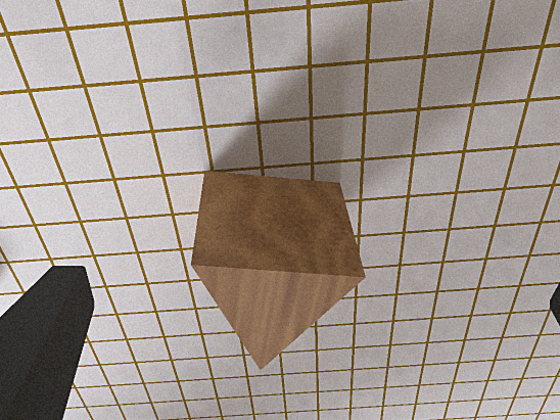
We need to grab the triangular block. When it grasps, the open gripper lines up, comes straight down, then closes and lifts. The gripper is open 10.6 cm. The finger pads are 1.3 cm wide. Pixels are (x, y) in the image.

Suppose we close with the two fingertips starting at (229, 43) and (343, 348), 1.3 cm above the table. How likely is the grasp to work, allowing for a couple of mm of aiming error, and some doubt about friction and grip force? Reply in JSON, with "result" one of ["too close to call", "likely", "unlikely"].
{"result": "too close to call"}
